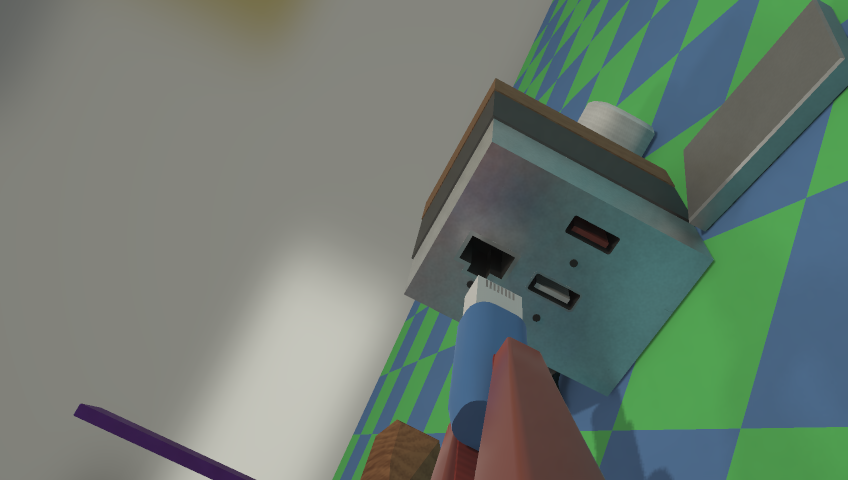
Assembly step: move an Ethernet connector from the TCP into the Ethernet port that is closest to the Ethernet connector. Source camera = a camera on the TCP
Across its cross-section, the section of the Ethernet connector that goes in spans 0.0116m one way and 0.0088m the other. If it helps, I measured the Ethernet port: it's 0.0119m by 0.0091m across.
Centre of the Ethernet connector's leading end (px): [493, 296]
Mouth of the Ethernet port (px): [487, 257]
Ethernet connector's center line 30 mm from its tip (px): [490, 367]
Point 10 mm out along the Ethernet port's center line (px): [486, 275]
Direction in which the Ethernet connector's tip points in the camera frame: [0.10, -0.40, 0.91]
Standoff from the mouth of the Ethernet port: 11 mm
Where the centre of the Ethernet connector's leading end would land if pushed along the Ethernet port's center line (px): [494, 275]
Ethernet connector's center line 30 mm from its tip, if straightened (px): [490, 367]
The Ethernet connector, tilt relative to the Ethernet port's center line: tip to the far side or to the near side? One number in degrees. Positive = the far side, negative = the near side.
0
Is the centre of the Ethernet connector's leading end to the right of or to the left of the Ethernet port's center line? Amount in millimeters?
Right, 2 mm
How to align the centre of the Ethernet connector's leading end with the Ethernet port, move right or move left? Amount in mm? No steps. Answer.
Left, 2 mm
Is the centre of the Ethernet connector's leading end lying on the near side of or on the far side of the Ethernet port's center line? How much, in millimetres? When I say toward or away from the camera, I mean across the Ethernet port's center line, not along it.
Far side, 5 mm
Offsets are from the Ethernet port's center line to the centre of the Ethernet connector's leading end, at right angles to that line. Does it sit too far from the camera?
Yes.
